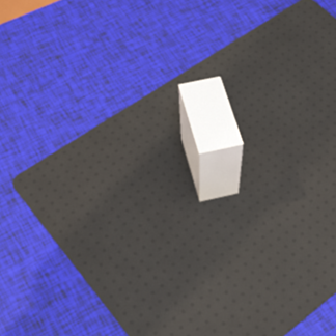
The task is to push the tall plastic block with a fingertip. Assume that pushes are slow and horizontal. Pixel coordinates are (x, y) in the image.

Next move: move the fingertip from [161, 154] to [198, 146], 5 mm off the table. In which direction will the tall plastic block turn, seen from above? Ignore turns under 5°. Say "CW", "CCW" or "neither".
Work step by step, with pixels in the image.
In the image, it goes mostly right.
The center of mass is at [209, 140]. Projected to the push's height, it's at [209, 162].
The push's line passes above the center of mass.
Pushing right, above the center of mass, turns it clockwise.
Answer: CW
